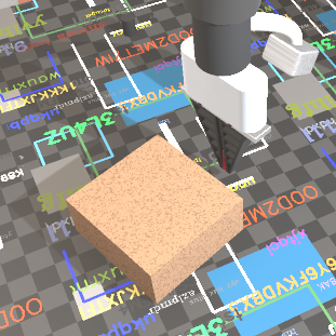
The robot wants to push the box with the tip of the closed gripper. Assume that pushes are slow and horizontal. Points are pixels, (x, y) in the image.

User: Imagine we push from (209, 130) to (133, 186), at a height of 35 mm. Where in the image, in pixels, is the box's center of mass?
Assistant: (157, 214)

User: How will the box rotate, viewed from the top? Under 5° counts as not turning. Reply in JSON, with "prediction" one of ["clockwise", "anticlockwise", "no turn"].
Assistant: {"prediction": "anticlockwise"}
